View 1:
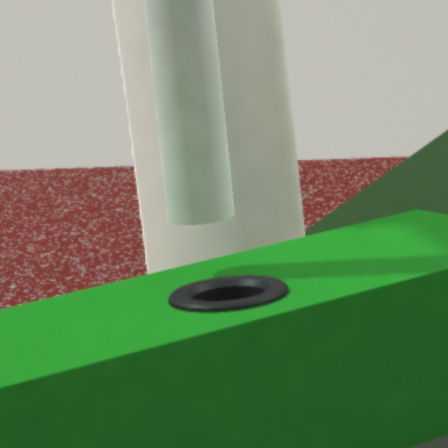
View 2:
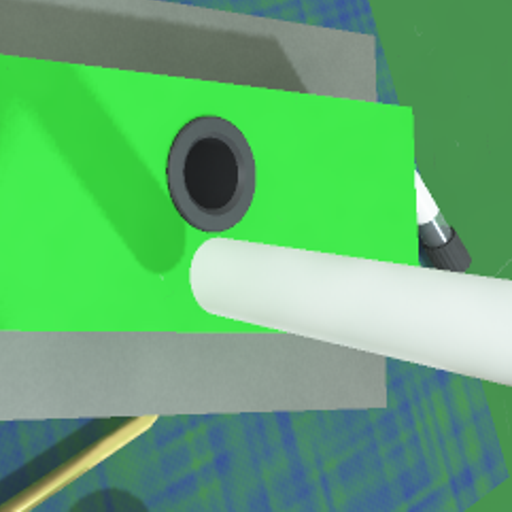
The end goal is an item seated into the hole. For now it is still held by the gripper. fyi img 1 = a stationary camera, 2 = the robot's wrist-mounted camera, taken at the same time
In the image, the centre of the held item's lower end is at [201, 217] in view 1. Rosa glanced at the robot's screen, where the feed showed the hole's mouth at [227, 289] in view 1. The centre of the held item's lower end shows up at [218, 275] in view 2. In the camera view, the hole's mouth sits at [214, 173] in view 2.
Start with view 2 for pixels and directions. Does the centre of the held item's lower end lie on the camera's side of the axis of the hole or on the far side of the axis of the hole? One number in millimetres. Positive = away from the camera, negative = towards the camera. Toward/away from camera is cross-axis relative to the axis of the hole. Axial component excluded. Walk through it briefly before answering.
View 2: tip at [218, 275], hole at [214, 173]
View 1: tip at [201, 217], hole at [227, 289]
Let g be the gap along the axis, d the offset away from view 2's camera, and s the offset downward in view 2
s ≈ 15.7 mm
In view 2 it looks 0.7 mm out along the axis: 0.61 g + 0.79 d - 0.05 s = 0.7
In view 1 it looks 12.5 mm out along the axis: 0.97 g - 0.12 d + 0.21 s = 12.5
Solving: g = 8.9 mm, d = -5.0 mm
Answer: -5.0

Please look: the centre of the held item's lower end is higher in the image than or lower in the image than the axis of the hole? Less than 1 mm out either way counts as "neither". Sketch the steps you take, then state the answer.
Tip at [218, 275], hole at [214, 173]
Gap along the axis ≈ 8.8 mm
Pushed straight in, it lands at [185, 269]
Its miss has a component of 99.1 px down in the image
Scale that way ≈ 6.3 px/mm
Offset = 99.1 / 6.3 = 15.7 mm
Answer: lower
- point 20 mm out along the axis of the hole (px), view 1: [215, 166]
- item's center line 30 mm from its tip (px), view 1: [182, 40]
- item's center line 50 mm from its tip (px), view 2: [468, 324]
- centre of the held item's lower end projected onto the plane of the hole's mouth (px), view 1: [206, 268]

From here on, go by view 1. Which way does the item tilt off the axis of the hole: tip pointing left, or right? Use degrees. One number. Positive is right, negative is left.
0

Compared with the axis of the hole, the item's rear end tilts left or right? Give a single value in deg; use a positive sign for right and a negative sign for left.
0
